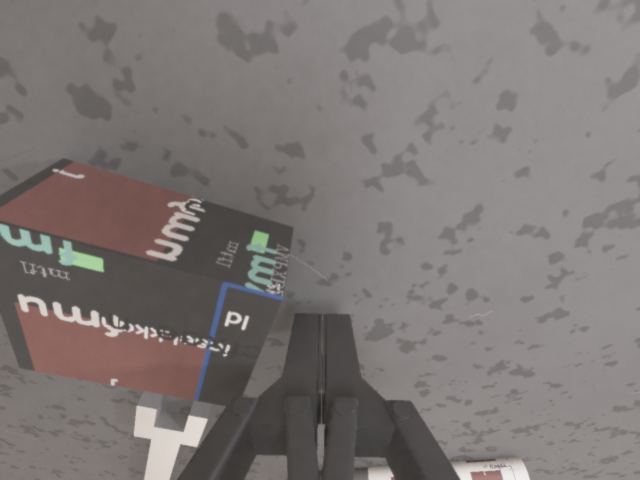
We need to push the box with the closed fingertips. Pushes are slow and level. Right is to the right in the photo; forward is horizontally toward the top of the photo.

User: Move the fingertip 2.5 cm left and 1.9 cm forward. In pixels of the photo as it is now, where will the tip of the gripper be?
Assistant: (249, 294)

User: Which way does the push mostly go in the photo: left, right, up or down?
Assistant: left

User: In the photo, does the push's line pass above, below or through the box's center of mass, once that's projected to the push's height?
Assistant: Above it

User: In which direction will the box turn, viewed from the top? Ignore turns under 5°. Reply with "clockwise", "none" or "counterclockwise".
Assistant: counterclockwise

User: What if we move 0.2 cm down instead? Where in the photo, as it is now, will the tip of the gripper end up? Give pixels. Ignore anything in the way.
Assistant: (322, 327)

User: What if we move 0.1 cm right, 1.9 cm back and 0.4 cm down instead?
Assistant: (323, 351)
